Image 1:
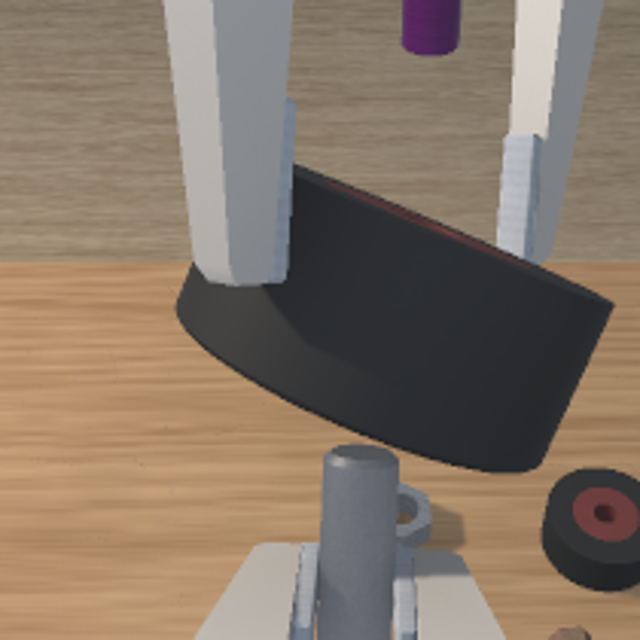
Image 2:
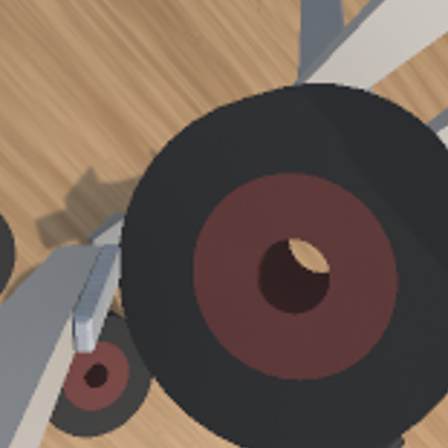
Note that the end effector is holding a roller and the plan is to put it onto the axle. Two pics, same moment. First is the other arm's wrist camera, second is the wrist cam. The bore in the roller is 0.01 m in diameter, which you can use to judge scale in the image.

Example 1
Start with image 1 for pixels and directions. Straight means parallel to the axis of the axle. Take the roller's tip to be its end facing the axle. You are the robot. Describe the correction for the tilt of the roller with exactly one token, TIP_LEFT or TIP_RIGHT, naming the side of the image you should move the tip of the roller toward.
TIP_RIGHT

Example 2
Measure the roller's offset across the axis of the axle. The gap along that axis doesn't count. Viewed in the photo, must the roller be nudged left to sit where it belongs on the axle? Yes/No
No

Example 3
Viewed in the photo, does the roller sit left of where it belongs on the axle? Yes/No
Yes

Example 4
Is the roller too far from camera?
Yes

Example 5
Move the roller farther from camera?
No

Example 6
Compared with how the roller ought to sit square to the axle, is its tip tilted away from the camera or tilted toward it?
Away from the camera

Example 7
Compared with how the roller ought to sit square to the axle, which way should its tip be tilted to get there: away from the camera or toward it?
Toward it
